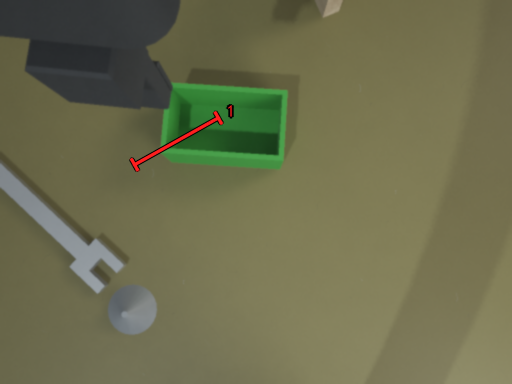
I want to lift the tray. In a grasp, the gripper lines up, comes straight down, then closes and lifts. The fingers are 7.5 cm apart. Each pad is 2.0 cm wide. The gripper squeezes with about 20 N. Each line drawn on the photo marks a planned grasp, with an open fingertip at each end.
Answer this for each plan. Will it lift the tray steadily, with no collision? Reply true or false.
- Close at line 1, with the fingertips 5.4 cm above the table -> false
